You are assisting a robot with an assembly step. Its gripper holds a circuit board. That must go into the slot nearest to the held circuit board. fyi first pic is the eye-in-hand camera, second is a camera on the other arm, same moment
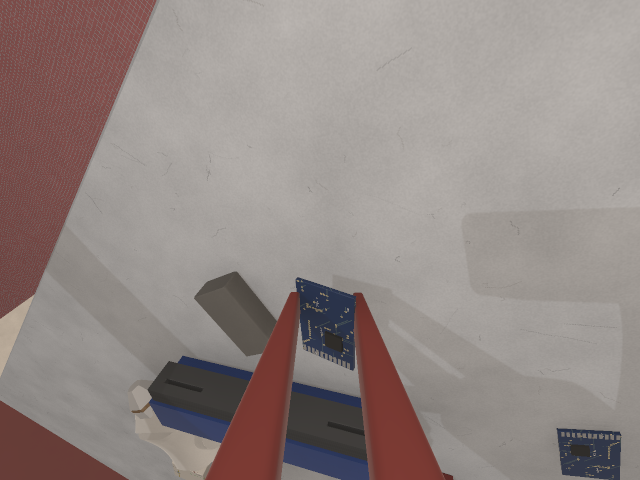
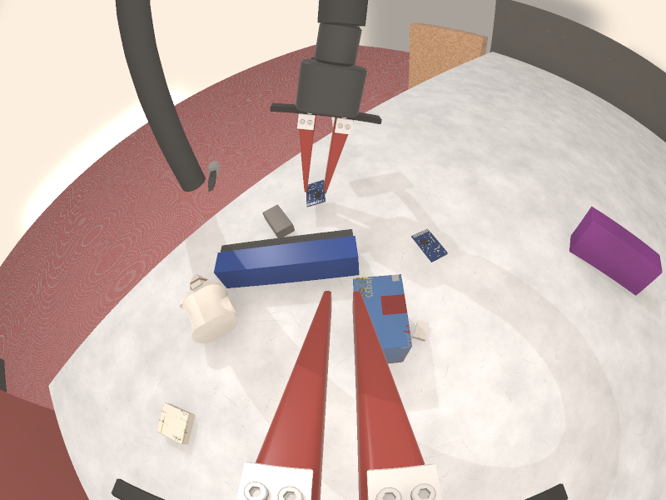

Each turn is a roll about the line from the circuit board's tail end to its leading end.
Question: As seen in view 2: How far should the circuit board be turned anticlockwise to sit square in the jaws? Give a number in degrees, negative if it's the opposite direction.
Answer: -27.5
